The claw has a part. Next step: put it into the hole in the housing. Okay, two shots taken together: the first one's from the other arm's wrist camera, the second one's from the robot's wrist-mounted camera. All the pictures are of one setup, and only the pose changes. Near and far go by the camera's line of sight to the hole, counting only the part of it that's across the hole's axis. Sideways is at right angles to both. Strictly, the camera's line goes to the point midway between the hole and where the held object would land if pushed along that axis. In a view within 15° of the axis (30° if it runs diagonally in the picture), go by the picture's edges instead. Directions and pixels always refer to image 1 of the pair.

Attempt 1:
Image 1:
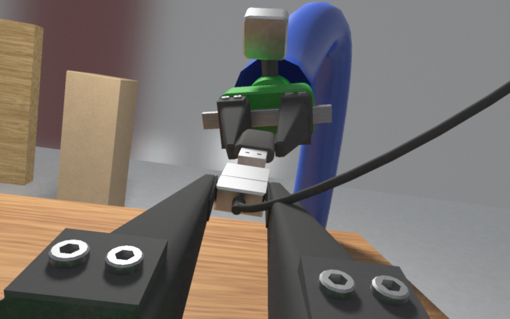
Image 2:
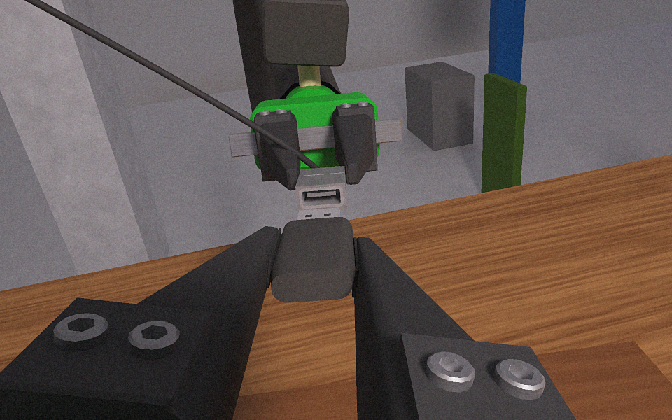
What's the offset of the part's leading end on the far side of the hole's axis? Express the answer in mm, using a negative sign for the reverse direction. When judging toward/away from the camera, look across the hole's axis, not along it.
0.2
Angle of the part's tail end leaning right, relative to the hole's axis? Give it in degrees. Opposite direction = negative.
0
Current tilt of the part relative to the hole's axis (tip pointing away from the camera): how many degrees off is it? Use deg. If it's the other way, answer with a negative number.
0
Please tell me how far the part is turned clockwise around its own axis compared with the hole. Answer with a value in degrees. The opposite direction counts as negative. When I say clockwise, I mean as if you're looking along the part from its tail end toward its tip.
0
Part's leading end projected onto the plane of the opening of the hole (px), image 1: (246, 176)
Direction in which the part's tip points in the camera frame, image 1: [-0.09, 0.30, -0.95]

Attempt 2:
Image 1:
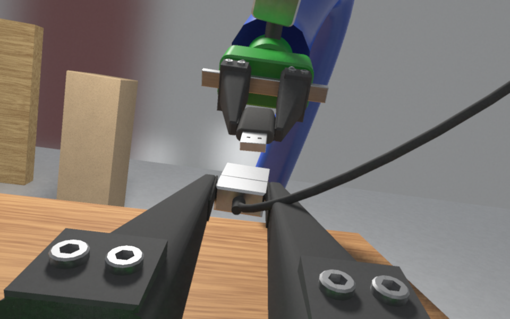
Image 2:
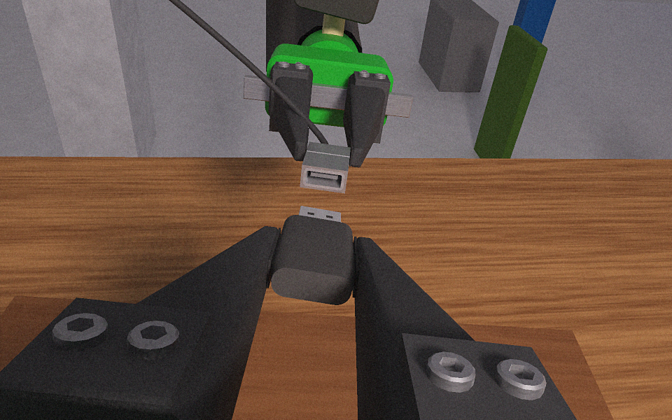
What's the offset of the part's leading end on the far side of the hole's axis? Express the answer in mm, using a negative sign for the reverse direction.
-2.3
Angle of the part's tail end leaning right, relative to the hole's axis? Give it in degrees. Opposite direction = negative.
-4
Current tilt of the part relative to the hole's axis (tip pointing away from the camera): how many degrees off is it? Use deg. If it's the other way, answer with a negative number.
9
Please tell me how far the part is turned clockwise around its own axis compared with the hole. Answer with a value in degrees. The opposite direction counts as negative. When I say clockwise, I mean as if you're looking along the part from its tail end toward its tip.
3
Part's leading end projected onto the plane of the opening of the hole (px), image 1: (244, 169)
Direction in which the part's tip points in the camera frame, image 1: [-0.08, 0.46, -0.88]

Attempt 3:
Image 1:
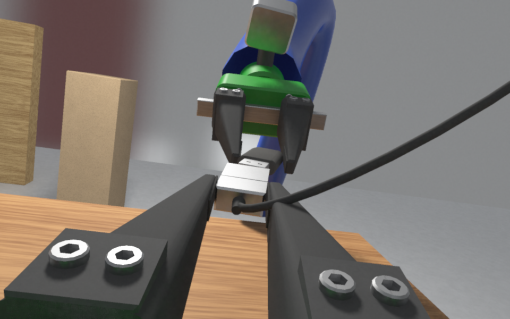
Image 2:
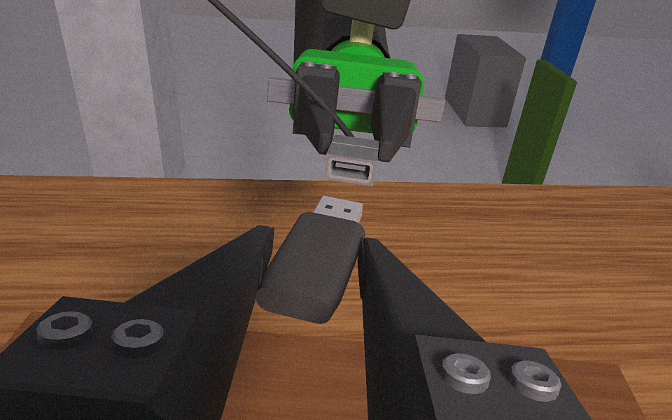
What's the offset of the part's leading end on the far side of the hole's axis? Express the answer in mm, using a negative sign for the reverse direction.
4.2
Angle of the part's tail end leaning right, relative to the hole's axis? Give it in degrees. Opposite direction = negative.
8
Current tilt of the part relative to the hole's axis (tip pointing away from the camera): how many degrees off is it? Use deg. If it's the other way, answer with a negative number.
-6
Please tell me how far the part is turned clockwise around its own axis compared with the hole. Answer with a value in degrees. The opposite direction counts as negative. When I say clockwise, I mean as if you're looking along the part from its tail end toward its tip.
-1
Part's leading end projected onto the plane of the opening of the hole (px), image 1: (245, 186)
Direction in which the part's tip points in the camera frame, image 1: [-0.20, 0.16, -0.97]

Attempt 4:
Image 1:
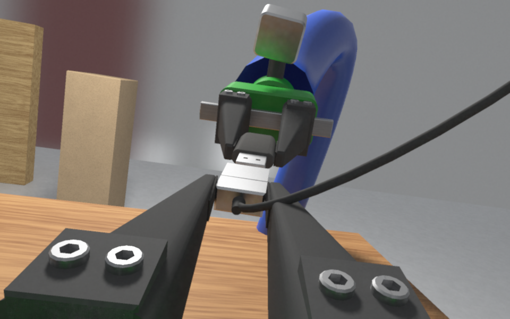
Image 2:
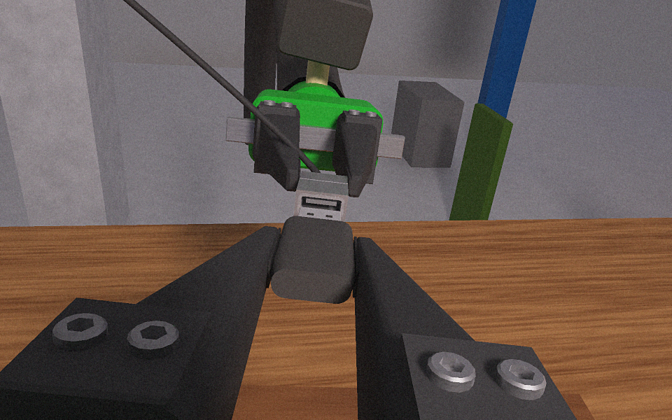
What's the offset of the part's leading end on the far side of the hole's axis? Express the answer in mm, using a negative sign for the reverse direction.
0.0
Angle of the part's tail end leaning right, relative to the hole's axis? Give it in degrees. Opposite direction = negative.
0
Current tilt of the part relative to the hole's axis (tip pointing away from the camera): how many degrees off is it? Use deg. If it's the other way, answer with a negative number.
0
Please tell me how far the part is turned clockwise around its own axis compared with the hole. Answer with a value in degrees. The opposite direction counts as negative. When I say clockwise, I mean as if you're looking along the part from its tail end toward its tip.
0
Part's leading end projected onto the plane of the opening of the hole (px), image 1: (247, 176)
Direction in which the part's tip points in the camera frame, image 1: [-0.09, 0.31, -0.95]

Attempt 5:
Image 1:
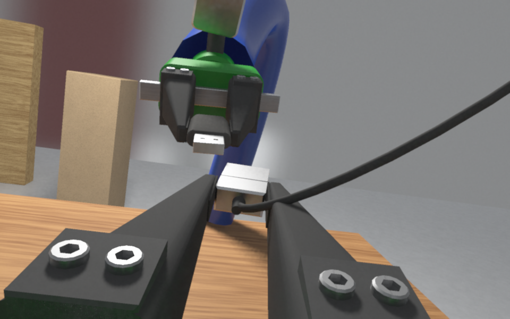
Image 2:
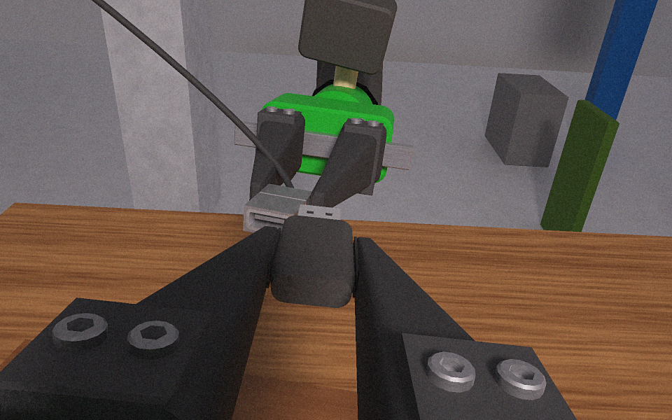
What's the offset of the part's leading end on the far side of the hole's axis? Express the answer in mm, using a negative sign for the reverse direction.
-1.7
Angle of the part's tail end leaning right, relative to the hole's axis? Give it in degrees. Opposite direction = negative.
-11
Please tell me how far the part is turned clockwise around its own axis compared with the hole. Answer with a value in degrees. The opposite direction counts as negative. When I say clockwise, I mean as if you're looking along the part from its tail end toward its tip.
0
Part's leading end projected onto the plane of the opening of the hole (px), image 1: (206, 151)
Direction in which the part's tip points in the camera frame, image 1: [0.11, 0.33, -0.94]

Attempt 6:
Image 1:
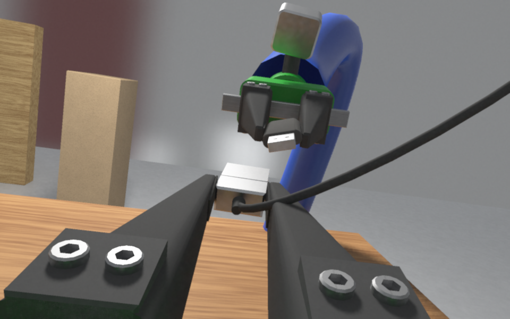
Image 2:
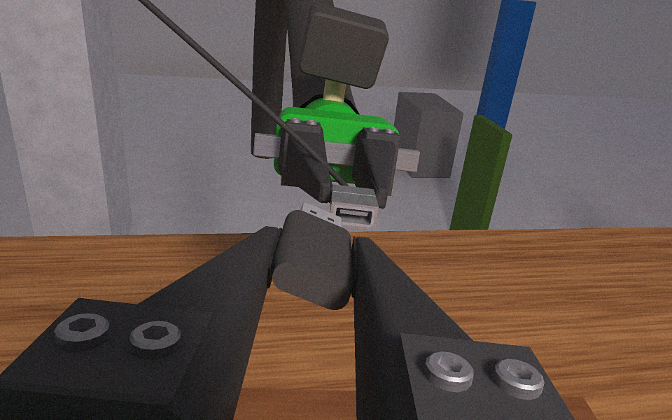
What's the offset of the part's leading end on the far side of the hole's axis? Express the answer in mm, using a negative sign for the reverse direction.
-7.7
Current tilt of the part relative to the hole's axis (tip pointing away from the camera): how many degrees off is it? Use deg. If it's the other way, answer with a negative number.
-1
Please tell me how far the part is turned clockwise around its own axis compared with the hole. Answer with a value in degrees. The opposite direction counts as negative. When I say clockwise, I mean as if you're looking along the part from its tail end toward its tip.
17
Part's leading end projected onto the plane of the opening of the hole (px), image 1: (280, 163)
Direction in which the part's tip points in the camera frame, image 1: [-0.09, 0.29, -0.95]
